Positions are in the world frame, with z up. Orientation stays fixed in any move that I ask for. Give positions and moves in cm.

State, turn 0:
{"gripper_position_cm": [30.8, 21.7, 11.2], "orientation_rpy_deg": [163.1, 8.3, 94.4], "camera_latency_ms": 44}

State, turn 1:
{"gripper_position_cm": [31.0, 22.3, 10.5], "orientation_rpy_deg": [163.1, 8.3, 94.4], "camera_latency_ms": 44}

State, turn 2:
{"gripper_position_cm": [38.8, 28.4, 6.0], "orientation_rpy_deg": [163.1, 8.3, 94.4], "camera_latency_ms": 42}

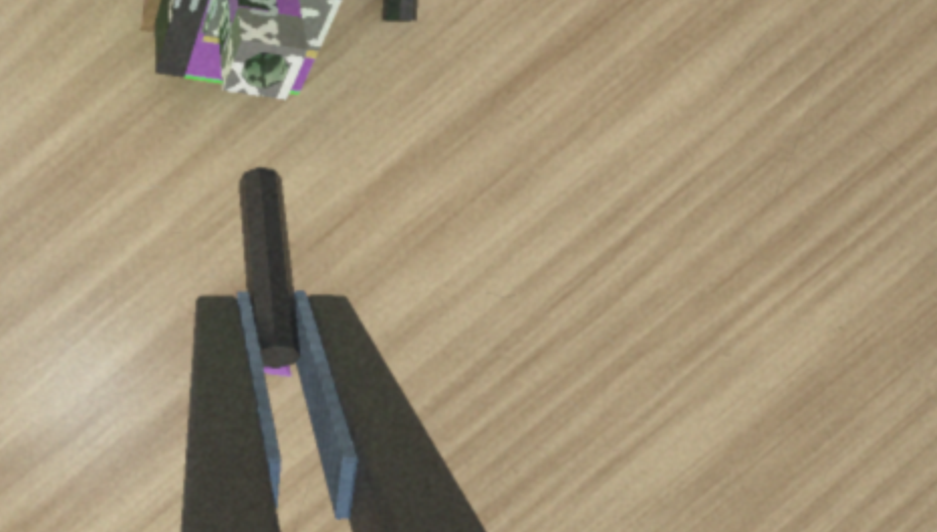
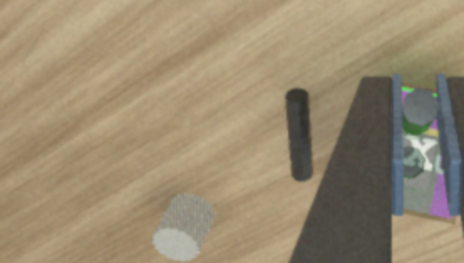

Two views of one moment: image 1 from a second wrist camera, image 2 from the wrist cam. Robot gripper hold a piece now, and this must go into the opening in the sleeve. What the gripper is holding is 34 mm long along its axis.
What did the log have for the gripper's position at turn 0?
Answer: [30.8, 21.7, 11.2]

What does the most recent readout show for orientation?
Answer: [163.1, 8.3, 94.4]

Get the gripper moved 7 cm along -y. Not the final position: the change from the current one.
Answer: [0.0, -7.0, 0.0]
